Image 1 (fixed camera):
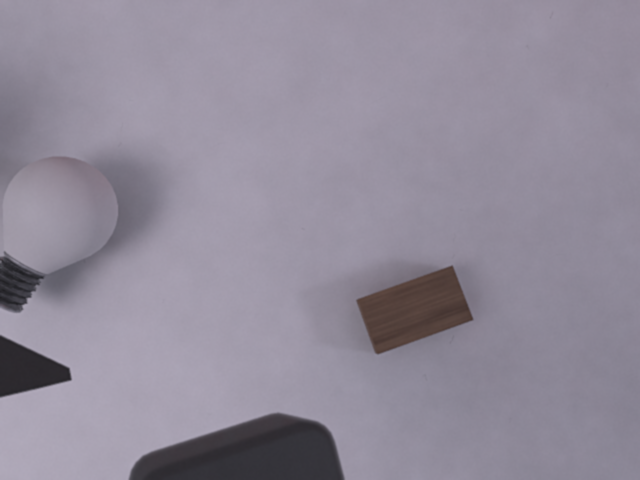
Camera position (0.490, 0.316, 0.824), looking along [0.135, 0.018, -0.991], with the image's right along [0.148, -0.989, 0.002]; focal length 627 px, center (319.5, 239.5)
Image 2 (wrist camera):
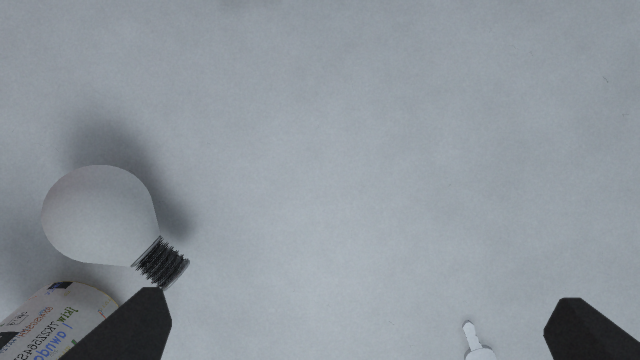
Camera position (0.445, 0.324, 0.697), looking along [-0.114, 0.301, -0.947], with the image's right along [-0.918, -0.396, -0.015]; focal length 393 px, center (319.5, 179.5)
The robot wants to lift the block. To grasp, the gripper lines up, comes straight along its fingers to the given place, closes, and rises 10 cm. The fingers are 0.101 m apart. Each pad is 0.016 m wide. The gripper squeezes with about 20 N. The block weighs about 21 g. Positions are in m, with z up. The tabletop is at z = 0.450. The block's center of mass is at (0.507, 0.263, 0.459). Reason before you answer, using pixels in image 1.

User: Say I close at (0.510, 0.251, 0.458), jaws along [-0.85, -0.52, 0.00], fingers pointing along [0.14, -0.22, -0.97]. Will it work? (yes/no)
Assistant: Open fingertips: (398, 230) and (469, 391)
Their height above the table: 0.008 m
Way in: clear.
The fingers overlap it by 0.013 m from their tips.
Width at the pads: 0.033 m
Once gripped, the pads press on it head-on.
Weight: about 21 g
Center of mass: (413, 309)
The pads can hold that.
Answer: yes
